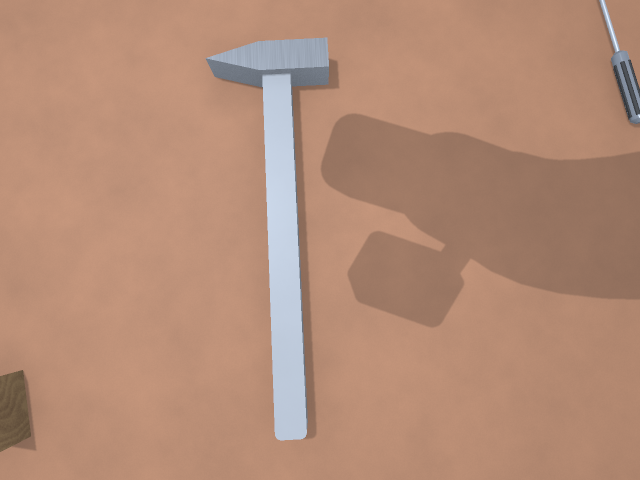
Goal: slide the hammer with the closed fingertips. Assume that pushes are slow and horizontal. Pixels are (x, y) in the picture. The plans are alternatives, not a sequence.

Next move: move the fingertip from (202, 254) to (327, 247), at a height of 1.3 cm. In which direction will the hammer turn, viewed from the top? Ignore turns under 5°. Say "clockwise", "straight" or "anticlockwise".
anticlockwise

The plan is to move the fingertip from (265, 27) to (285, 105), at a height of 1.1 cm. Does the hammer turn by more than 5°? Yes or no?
No

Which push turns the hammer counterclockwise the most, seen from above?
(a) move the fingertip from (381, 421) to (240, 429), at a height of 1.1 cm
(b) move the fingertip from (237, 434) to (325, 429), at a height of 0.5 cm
(b)

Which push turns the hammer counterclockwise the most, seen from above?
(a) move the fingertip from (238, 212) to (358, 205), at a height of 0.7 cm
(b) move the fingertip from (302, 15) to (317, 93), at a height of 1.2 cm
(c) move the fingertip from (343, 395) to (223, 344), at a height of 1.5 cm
(a)
